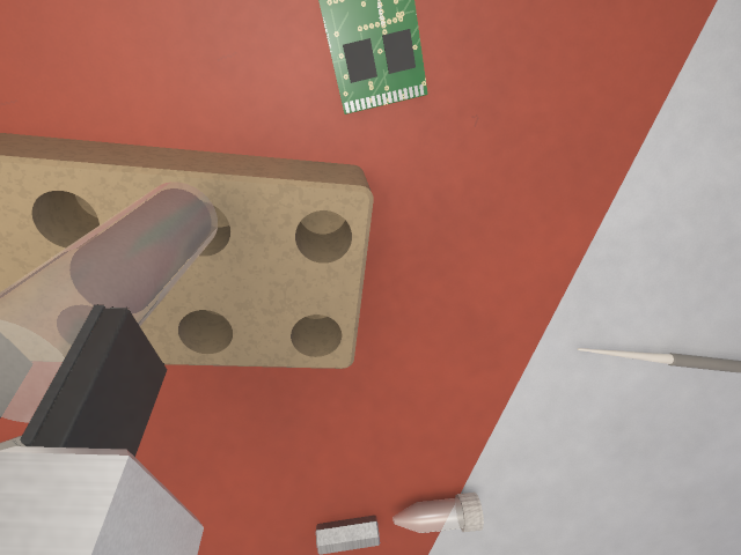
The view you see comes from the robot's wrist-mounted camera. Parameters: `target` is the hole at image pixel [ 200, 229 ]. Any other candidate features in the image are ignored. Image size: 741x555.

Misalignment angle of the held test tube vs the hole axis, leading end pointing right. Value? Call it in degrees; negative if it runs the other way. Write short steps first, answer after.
Leading end at [183, 215]
50 mm back along its center line: [64, 323]
If it were straight, that would be at [104, 317]
The difference has a component of 42.5 px left
At about 6.48 px/mm, that's 42.5 / 6.48 = 6.6 mm
Its rear end leans asin(6.6 / 50) = 8° that way, so its leading end points right
Final answer: 8
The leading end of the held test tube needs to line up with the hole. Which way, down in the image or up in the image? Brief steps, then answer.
Leading end at [183, 215], hole at [200, 229]
Gap along the axis ≈ 29.0 mm
Pushed straight in, it lands at [206, 185]
Its miss has a component of 43.7 px up in the image
Scale that way ≈ 3.01 px/mm
Offset = 43.7 / 3.01 = 14.5 mm
Final answer: Down
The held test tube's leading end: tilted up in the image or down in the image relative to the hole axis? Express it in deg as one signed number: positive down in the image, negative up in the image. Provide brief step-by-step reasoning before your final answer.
Leading end at [183, 215]
50 mm back along its center line: [64, 323]
If it were straight, that would be at [104, 317]
The difference has a component of 5.7 px down in the image
At about 5.49 px/mm, that's 5.7 / 5.49 = 1.0 mm
Its rear end leans asin(1.0 / 50) = 1° that way, so its leading end points up in the image
Final answer: -1
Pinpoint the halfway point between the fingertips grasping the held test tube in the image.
[61, 335]
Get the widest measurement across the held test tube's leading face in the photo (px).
69 px
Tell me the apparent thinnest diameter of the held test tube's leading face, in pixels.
56 px
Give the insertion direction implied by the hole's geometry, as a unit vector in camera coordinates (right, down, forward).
[-0.11, -0.45, 0.89]
